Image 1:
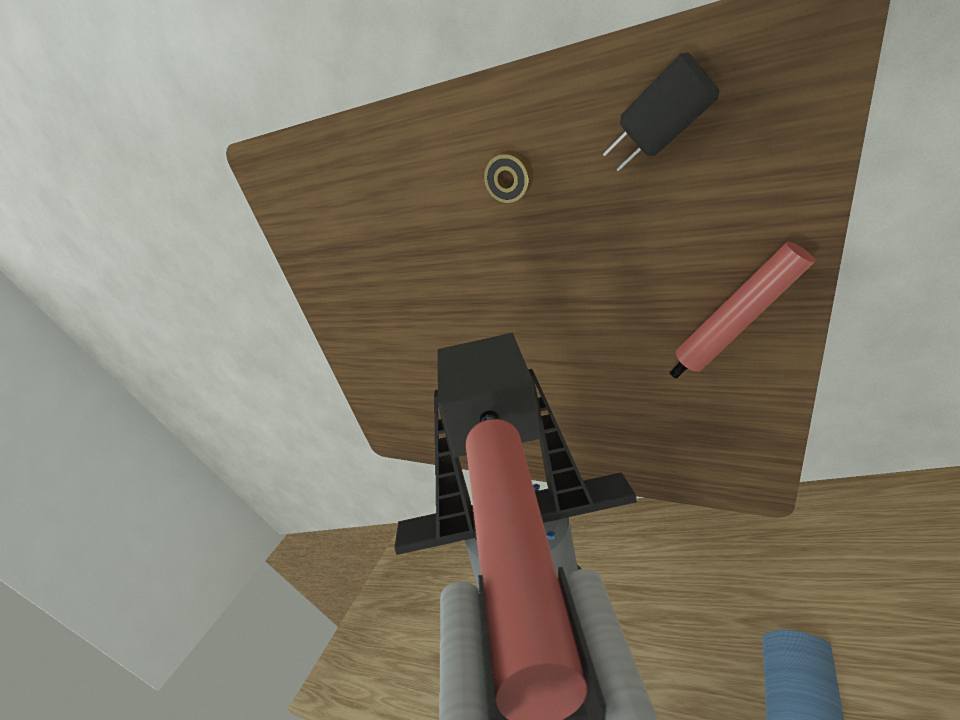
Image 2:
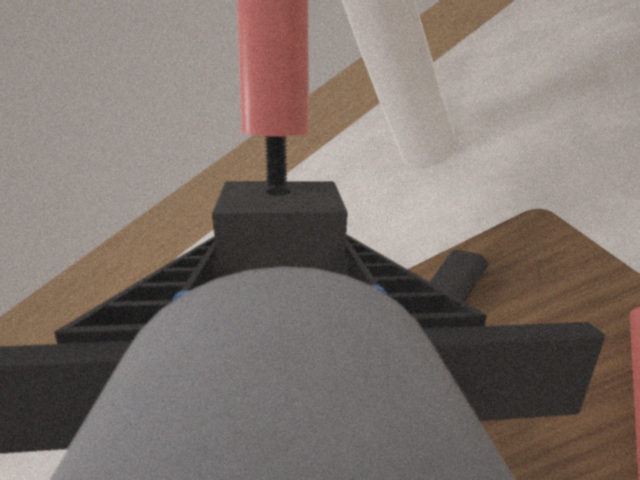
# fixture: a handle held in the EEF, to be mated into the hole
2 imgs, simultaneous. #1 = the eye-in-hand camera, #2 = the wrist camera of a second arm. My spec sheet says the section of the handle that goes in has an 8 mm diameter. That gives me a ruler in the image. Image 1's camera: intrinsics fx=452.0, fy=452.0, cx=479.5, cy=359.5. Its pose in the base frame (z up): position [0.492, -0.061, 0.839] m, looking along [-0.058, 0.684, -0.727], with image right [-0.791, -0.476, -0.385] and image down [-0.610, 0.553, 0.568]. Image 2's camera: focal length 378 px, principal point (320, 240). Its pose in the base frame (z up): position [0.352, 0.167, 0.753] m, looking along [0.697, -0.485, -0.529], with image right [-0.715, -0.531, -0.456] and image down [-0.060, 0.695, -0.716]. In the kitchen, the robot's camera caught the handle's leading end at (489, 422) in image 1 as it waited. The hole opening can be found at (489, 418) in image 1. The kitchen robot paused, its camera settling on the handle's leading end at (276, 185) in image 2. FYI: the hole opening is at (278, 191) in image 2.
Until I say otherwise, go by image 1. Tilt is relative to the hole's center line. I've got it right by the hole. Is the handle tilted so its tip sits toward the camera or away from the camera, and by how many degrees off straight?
Tip away from the camera, 5°
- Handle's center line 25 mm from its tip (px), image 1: (494, 451)
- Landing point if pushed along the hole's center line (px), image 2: (276, 191)
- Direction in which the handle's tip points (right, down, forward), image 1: [-0.07, -0.35, 0.93]
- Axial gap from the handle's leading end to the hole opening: 2.6 mm
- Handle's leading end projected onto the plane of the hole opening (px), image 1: (488, 419)
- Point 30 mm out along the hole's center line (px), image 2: (276, 105)
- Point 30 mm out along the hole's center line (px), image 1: (497, 458)
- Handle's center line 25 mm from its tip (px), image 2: (275, 112)
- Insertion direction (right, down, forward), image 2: [-0.03, 0.90, 0.44]
